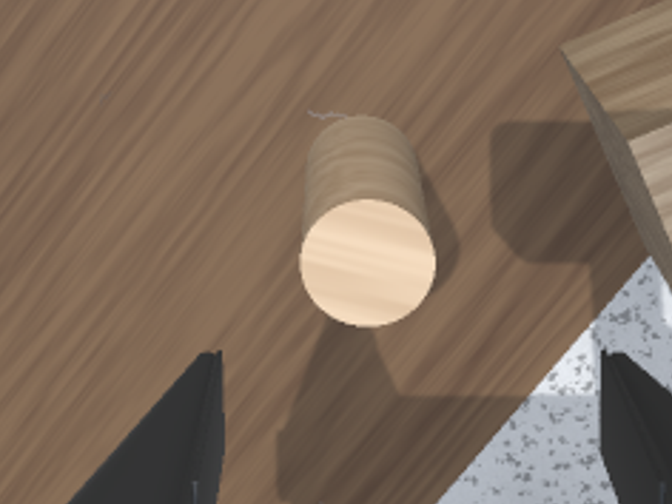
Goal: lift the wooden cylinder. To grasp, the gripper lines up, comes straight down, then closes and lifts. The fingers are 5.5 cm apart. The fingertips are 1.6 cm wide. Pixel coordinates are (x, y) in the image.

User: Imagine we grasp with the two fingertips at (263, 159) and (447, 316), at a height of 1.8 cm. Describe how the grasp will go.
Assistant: It's held firmly, and lifts cleanly.
